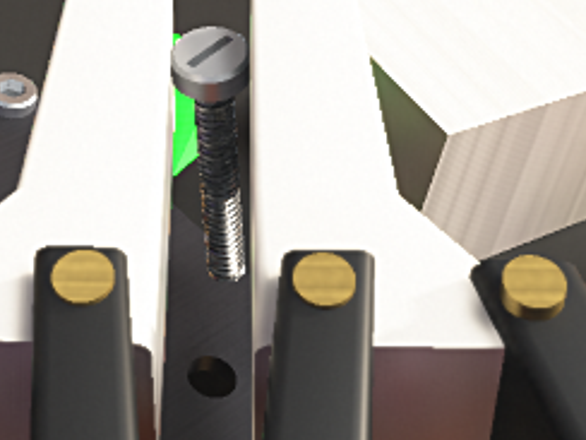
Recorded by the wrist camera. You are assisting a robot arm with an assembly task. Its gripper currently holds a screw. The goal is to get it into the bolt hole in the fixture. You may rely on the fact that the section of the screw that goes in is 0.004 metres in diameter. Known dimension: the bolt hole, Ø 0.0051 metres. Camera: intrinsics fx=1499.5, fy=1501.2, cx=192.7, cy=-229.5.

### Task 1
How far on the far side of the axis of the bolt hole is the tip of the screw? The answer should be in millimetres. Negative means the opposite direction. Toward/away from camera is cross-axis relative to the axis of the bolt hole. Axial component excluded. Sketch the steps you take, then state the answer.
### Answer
Tip at (226, 268), bolt hole at (212, 376)
Gap along the axis ≈ 7.3 mm
Pushed straight in, it lands at (212, 318)
Its miss has a component of 55.0 px away from the camera
Scale that way ≈ 7.65 px/mm
Offset = 55.0 / 7.65 = 7.2 mm
Answer: 7.2
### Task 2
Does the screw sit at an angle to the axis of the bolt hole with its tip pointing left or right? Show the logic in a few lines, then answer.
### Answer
Tip at (226, 268)
20 mm back along its center line: (215, 124)
If it were straight, that would be at (268, 118)
The difference has a component of 48.7 px left
At about 10.5 px/mm, that's 48.7 / 10.5 = 4.6 mm
Its upper end leans asin(4.6 / 20) = 13° that way, so its tip points right
Answer: Right
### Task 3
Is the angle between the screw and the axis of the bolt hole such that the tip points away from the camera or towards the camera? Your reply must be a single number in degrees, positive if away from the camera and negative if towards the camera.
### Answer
7
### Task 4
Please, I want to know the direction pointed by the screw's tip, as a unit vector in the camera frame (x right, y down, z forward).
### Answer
[0.06, 0.86, 0.51]
